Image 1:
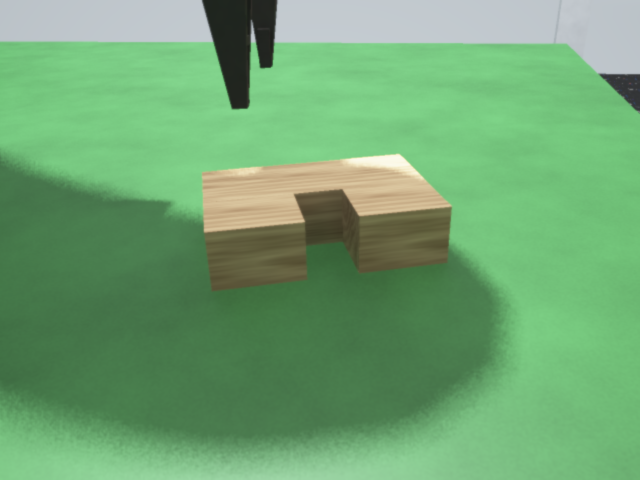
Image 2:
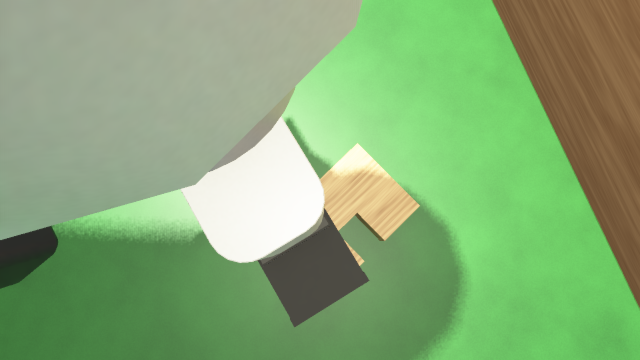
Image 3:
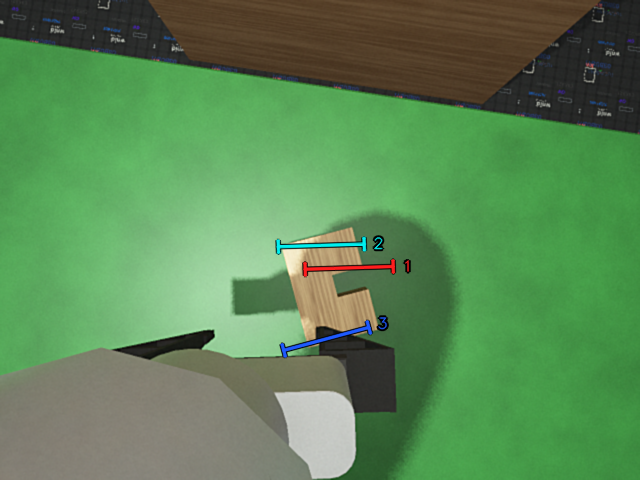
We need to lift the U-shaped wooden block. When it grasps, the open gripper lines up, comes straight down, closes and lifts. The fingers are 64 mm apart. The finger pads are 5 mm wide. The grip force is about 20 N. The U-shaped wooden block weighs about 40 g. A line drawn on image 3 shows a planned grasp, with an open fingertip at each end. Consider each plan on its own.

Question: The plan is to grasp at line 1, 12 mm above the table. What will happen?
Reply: A finger hits the U-shaped wooden block on the way in.

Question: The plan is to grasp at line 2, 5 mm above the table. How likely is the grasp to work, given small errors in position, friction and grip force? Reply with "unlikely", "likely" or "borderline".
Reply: likely
